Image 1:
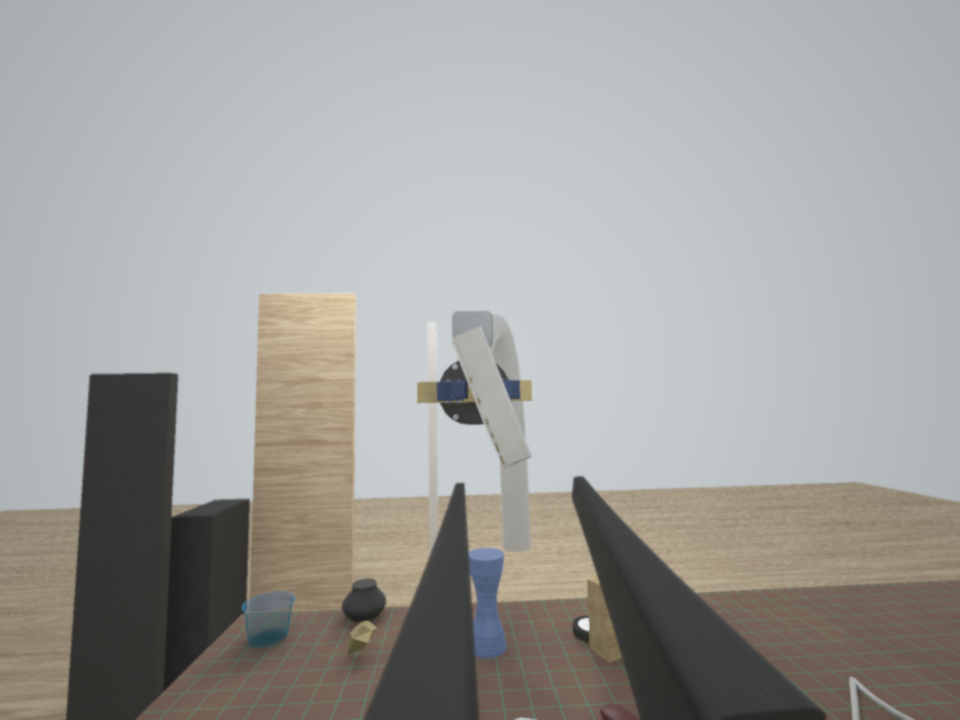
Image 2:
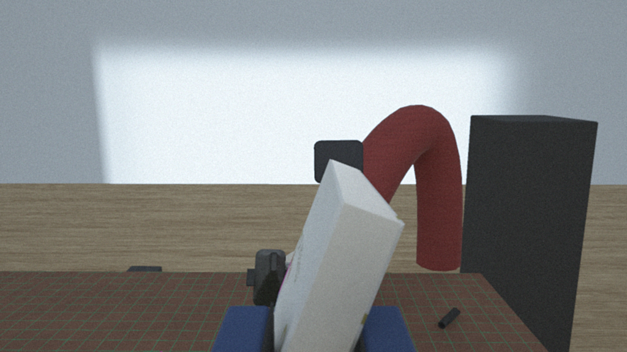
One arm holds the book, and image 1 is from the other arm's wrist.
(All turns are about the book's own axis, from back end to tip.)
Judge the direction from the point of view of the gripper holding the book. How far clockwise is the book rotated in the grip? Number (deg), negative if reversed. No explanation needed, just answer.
21

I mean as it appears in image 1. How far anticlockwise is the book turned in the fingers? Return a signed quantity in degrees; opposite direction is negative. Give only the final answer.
21

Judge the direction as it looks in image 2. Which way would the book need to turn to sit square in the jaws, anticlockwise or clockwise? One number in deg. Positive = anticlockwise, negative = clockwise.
21

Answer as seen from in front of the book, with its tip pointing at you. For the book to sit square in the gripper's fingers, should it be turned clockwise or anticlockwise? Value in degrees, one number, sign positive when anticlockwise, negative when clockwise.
-21
